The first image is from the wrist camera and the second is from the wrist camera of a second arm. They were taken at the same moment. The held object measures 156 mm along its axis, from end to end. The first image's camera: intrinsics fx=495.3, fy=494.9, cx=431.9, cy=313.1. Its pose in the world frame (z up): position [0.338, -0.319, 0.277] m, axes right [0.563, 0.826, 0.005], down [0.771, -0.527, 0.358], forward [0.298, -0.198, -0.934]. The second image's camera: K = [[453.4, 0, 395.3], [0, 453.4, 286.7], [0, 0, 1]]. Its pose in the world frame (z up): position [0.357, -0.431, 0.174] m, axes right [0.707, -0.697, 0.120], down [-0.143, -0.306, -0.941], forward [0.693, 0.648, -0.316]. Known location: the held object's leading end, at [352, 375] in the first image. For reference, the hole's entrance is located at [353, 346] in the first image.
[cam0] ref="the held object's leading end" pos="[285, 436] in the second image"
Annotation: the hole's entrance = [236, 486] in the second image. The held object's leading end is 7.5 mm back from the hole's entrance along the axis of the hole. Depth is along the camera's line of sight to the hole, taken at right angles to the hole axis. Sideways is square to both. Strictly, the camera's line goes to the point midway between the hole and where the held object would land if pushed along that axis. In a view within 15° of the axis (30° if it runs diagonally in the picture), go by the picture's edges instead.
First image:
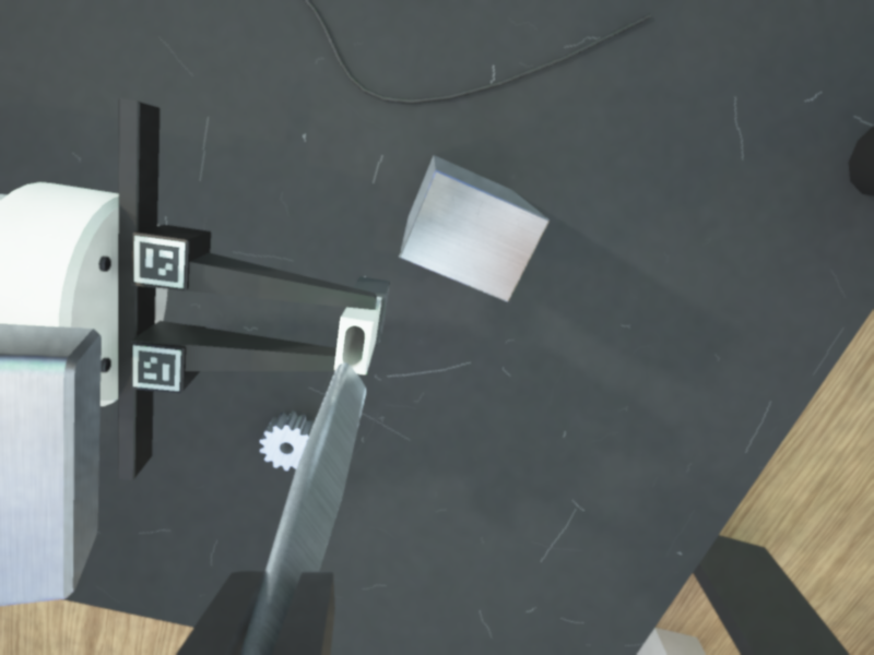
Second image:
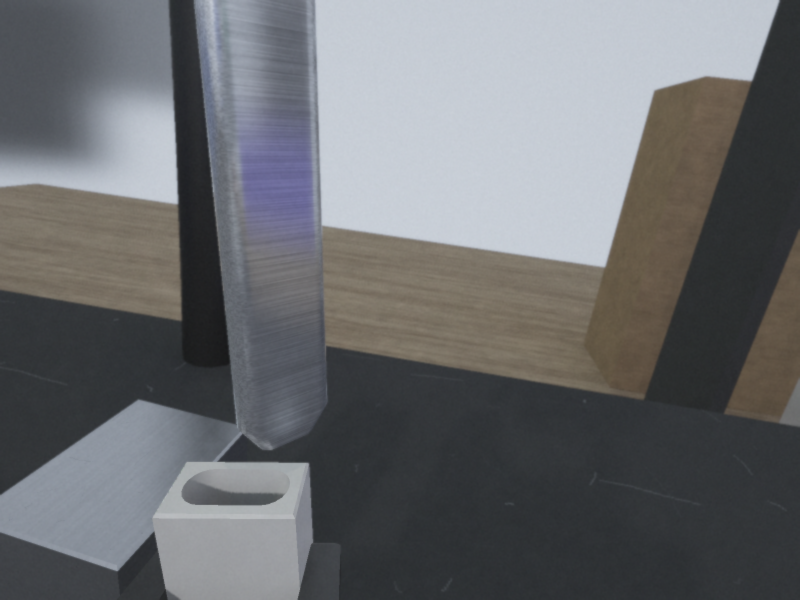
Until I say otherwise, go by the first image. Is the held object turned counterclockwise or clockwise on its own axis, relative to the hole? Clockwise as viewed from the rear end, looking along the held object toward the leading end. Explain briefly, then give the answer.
Across its leading end, its midline runs from [346, 365] to [359, 385]
Matched to the hole, that would run from [354, 364] to [351, 386]
So it's rolled about 40° counterclockwise
Answer: Counterclockwise
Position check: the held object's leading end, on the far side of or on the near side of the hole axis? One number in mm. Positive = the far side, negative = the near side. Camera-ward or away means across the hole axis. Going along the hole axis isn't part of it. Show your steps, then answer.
The first image: leading end at [352, 375], hole at [353, 346]
The second image: leading end at [285, 436], hole at [236, 486]
Let g be the gap along the axis, d the offset away from the first image's camera, and s the offset to the right in the first image
s ≈ 3.2 mm
In the first image it looks 8.9 mm out along the axis: 0.35 g + 0.94 d - 0.02 s = 8.9
In the second image it looks 5.0 mm out along the axis: 0.76 g - 0.36 d + 0.54 s = 5.0
Solving: g = 7.5 mm, d = 6.7 mm
Answer: +6.7
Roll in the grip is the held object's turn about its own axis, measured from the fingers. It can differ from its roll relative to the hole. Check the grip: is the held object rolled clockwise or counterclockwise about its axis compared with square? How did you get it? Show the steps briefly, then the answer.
Across its leading end, its midline runs from [346, 365] to [359, 385]
Square in the fingers, that would run from [352, 364] to [353, 386]
So it's rolled about 31° counterclockwise
Answer: Counterclockwise
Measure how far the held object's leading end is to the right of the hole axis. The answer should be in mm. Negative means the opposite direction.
+3.2
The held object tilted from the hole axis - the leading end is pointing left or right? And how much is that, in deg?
1 degree left
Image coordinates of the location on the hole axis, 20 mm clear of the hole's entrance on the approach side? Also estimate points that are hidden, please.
[344, 368]
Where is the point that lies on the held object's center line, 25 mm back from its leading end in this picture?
[342, 409]
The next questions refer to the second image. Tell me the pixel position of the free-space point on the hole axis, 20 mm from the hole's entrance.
[222, 364]
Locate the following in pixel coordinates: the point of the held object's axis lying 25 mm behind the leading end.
[275, 270]
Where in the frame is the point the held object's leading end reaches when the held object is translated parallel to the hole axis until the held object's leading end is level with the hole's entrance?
[288, 478]
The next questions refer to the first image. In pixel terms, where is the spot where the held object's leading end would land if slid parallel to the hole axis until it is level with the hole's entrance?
[355, 367]
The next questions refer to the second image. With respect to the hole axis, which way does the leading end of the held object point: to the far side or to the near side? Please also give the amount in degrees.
1 degree to the near side
